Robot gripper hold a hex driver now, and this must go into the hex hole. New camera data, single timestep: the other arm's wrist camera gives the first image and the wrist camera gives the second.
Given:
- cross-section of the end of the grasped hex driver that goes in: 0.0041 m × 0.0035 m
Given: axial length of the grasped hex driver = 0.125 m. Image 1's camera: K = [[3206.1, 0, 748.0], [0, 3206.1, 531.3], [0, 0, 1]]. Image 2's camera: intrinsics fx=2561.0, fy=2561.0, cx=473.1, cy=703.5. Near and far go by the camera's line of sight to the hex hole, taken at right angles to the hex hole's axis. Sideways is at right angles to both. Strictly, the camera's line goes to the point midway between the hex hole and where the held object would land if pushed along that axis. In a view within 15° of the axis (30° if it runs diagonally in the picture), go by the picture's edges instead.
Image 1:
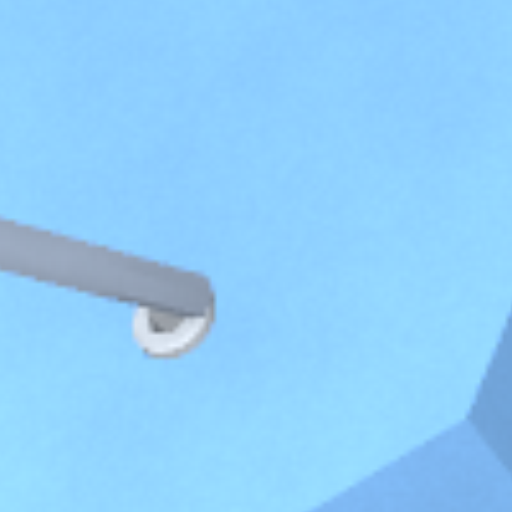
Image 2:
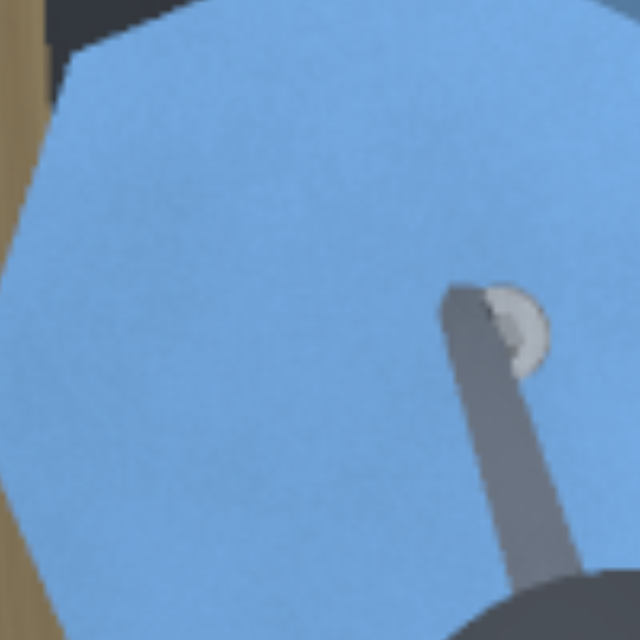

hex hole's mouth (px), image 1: (168, 313)
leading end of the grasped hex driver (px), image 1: (199, 298)
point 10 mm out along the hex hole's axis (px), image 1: (112, 249)
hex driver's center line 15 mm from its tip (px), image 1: (68, 262)
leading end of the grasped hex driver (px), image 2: (463, 307)
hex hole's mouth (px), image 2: (498, 337)
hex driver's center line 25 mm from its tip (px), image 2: (492, 402)
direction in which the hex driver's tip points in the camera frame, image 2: [-0.08, -0.39, 0.92]
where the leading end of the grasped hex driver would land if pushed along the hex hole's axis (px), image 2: (467, 304)
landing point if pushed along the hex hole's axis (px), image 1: (204, 303)
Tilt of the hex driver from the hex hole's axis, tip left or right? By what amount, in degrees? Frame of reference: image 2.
25 degrees left
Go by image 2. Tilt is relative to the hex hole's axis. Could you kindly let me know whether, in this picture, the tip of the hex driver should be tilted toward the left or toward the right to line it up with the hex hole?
The tip should be tilted toward the right.
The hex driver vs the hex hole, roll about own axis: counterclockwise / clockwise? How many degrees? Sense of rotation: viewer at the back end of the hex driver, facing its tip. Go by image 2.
Unclear from this view: probably between 12 degrees clockwise and 17 degrees counterclockwise. I'd look again from closer, or from another side.
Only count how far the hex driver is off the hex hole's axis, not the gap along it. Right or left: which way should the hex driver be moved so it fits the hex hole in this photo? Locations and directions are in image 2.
right
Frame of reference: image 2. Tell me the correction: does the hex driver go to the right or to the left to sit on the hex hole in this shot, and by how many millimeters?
To the right, 2 millimeters
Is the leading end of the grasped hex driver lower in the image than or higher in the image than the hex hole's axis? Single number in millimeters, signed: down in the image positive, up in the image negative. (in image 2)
-2
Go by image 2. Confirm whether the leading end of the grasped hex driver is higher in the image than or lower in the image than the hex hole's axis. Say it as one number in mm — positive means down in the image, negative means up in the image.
-2
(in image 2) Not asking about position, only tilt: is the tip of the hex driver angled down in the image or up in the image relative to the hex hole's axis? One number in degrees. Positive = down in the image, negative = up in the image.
-2
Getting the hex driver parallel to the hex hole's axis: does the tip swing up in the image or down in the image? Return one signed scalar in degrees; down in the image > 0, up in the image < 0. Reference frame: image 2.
2
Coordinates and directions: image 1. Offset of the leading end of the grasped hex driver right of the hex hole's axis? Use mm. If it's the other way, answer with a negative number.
3
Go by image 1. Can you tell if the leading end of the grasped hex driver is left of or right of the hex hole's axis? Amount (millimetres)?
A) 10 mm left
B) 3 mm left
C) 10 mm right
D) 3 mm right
D
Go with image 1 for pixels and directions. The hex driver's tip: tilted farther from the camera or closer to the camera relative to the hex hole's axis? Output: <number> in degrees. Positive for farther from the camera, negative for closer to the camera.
3
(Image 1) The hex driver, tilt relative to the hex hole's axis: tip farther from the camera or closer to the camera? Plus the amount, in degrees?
3 degrees farther
